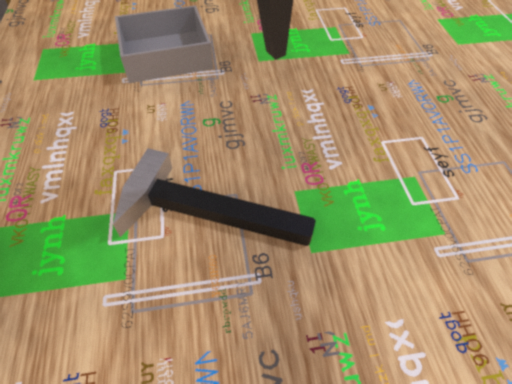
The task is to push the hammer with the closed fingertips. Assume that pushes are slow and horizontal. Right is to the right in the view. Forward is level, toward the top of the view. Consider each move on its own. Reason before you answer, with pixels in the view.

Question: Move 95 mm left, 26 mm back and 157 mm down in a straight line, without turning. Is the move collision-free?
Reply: Path of the gripper's tip: [275, 54] to [183, 193]
Height above the table: 164 mm to 8 mm
After 171 mm, a finger hits the hammer at [187, 191].
Answer: No

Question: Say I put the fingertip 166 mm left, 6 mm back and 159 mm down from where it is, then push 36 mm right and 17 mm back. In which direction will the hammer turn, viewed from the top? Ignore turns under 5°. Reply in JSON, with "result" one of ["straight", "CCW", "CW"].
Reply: Center of mass: [152, 187]
Path: [123, 180] to [152, 191]
Looking along the push, its line passes 1 mm right of the center of mass.
That leaves almost no lever to turn it.
Answer: {"result": "straight"}
